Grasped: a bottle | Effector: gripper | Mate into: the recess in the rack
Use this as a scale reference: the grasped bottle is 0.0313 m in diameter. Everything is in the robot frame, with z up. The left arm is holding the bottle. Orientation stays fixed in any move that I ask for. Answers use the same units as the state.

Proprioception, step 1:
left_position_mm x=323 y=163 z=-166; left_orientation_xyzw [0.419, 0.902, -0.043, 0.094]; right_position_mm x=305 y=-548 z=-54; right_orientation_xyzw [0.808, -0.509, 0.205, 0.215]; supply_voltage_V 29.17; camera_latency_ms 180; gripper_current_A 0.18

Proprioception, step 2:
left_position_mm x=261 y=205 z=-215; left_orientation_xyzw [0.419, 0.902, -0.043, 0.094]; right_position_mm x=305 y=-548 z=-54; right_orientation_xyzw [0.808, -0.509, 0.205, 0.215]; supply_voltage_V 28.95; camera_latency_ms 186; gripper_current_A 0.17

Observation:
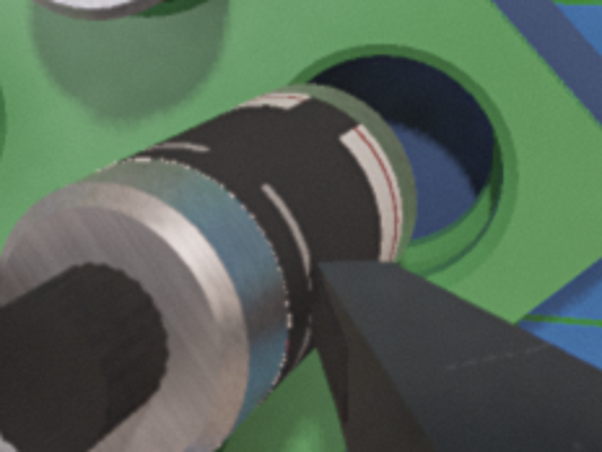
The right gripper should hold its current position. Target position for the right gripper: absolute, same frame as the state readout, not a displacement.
x=305 y=-548 z=-54

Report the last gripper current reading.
0.17 A
